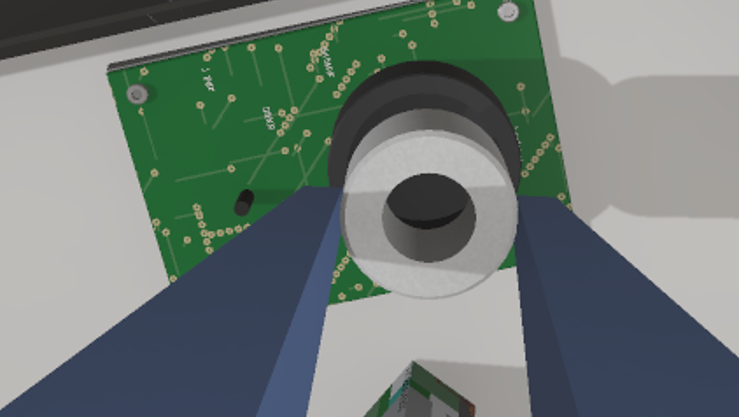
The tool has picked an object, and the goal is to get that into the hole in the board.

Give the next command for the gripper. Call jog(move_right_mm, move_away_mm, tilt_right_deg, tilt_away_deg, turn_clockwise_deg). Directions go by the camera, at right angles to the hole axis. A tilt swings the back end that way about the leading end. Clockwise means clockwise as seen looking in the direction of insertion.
jog(0.0, 0.0, 1, 1, 0)
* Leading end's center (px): (427, 188)
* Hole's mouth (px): (424, 168)
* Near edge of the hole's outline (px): (415, 93)
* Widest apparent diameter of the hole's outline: 155 px
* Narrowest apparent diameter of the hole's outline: 147 px
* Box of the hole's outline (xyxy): [347, 93, 501, 241]
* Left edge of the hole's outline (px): (347, 177)
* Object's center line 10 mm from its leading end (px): (428, 204)
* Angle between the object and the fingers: 5°
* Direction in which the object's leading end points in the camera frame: [0.01, -0.25, 0.97]
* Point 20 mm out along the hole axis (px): (428, 201)
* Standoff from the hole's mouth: 13 mm
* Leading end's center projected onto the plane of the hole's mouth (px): (424, 168)
